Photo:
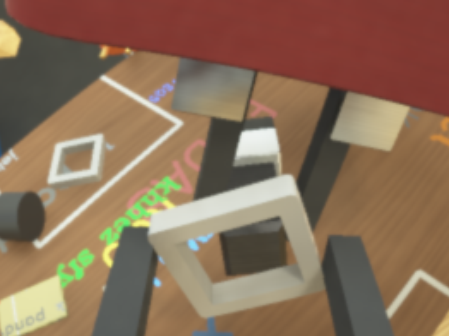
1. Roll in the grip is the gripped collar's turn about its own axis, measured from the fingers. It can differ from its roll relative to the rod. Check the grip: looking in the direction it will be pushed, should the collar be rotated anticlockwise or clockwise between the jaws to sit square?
It should be rotated clockwise between the jaws.

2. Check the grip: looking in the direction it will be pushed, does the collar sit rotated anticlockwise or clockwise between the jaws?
It sits rotated anticlockwise between the jaws.

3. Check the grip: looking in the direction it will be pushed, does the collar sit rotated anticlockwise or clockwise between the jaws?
It sits rotated anticlockwise between the jaws.

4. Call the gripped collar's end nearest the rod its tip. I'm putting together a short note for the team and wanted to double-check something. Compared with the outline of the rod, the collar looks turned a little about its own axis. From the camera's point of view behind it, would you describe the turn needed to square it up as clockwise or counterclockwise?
Clockwise

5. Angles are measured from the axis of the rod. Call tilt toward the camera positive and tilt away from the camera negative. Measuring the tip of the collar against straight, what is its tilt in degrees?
+8.0°

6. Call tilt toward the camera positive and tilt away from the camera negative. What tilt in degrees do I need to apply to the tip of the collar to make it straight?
-8.0°

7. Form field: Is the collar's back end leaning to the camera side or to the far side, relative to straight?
The back end leans 8.0° to the far side.

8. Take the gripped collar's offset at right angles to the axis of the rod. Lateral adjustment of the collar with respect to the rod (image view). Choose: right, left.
Right

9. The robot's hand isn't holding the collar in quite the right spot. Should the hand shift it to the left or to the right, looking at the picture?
It should shift it to the right.

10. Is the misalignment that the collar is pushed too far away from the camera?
No
